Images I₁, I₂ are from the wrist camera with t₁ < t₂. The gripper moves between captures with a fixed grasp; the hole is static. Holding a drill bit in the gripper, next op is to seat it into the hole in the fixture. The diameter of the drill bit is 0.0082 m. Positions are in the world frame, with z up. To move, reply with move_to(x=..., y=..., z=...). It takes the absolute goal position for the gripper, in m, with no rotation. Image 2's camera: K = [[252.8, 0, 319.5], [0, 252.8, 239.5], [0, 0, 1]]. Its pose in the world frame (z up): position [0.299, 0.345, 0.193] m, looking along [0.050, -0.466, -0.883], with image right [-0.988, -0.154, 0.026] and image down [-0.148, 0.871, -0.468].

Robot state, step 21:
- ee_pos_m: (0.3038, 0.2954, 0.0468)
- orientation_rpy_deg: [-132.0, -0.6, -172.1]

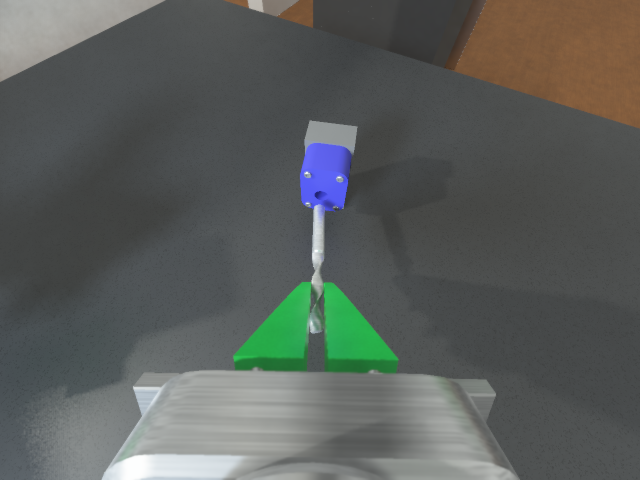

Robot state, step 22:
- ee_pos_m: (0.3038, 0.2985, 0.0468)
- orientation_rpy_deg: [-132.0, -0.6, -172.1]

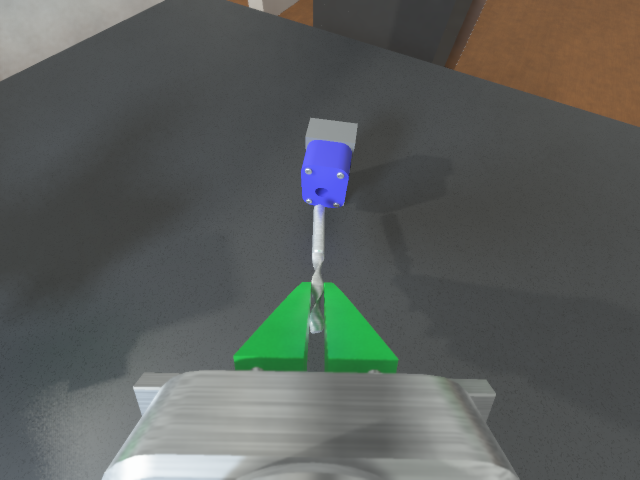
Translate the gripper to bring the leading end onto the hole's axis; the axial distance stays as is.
move_to(x=0.3037, y=0.2985, z=0.0497)
